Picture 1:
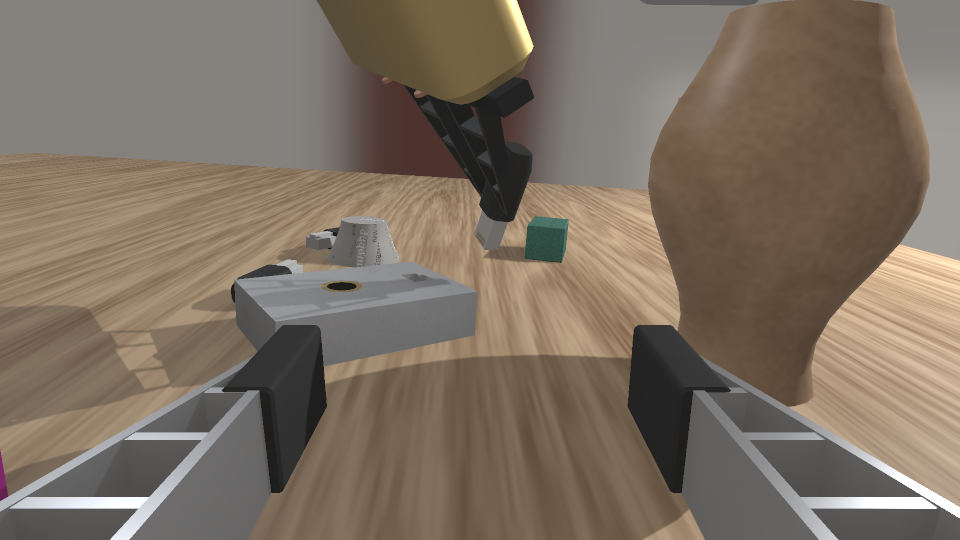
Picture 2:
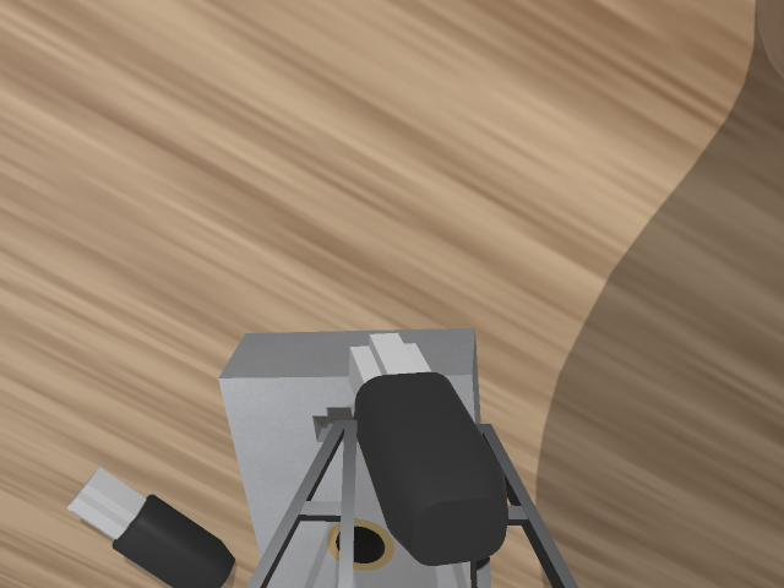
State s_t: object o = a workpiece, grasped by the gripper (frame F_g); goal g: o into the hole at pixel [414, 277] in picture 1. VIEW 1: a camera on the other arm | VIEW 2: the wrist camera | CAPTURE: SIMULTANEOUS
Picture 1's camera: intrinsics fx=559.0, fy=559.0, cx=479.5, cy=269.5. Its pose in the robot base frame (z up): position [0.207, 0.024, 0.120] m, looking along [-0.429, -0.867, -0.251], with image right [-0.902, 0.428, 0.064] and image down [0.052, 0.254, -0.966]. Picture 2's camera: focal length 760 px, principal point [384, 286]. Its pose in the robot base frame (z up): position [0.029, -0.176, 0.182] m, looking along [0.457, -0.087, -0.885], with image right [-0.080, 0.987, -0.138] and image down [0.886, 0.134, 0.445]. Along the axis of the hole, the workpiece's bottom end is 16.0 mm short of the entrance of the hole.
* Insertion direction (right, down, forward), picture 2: [0.14, -0.44, 0.88]
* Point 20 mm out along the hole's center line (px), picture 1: [416, 231]
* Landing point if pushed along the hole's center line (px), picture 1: [483, 278]
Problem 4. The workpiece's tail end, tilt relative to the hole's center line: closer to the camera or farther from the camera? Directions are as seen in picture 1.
Closer
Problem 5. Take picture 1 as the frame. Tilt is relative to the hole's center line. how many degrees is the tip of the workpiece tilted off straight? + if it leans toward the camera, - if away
-17°
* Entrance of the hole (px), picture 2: [341, 429]
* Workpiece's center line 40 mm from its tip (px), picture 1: [514, 157]
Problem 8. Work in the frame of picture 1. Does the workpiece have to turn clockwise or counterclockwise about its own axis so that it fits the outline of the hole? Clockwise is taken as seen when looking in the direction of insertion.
Counterclockwise
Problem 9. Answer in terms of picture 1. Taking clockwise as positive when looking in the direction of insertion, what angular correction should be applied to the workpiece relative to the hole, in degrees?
-9°
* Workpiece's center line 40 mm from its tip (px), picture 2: [451, 511]
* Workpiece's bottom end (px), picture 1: [485, 242]
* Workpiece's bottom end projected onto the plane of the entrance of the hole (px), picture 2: [393, 317]
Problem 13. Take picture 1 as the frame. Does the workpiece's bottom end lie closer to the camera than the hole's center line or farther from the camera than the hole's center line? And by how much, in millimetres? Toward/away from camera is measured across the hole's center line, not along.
Farther, 3 mm
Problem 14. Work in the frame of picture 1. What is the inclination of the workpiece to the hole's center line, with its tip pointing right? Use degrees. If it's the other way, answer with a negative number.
-12
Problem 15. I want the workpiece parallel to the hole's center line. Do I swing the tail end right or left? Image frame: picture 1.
Left
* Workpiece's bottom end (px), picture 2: [381, 361]
